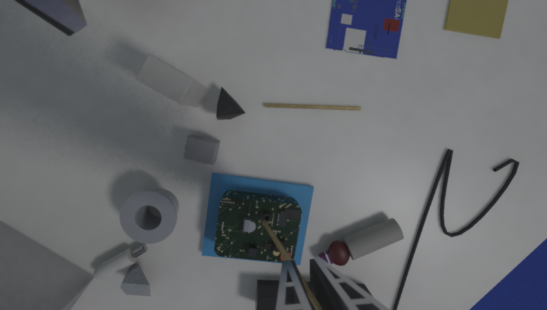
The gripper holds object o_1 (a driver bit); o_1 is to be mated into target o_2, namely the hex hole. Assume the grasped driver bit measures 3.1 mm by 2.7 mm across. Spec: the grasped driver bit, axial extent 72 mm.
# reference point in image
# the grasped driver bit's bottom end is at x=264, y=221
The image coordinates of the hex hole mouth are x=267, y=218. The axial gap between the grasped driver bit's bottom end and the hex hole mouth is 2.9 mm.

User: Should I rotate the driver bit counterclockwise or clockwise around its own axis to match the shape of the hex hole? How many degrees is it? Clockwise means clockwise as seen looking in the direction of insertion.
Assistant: Unclear from this view: somewhere between 23 degrees clockwise and 29 degrees counterclockwise. I'd look again from closer, or from another side.
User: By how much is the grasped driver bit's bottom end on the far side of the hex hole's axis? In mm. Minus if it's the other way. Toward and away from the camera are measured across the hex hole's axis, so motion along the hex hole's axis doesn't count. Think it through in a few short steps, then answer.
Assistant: Tip at x=264, y=221, hex hole at x=267, y=218
Gap along the axis ≈ 2.9 mm
Pushed straight in, it lands at x=263, y=220
Its miss has a component of 1.7 px farther from the camera
Scale that way ≈ 1.42 px/mm
Offset = 1.7 / 1.42 = 1.2 mm
=> 1.2
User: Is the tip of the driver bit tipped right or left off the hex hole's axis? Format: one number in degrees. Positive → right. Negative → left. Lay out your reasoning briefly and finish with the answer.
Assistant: Tip at x=264, y=221
50 mm back along its center line: x=299, y=276
If it were straight, that would be at x=269, y=263
The difference has a component of 28.7 px right
At about 2.06 px/mm, that's 28.7 / 2.06 = 13.9 mm
Its rear end leans asin(13.9 / 50) = 16° that way, so its tip points left
=> -16
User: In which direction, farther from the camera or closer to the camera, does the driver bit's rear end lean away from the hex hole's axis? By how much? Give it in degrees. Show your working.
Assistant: Tip at x=264, y=221
50 mm back along its center line: x=299, y=276
If it were straight, that would be at x=269, y=263
The difference has a component of 22.2 px farther from the camera
At about 1.91 px/mm, that's 22.2 / 1.91 = 11.6 mm
Its rear end leans asin(11.6 / 50) = 13° that way, so its tip points closer to the camera
=> Farther, 13 degrees
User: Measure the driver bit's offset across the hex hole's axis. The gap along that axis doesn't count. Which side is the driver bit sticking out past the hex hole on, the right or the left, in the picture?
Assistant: left
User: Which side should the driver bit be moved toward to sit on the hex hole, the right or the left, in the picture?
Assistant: right
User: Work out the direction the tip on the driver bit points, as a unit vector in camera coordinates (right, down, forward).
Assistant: [-0.38, -0.32, 0.87]
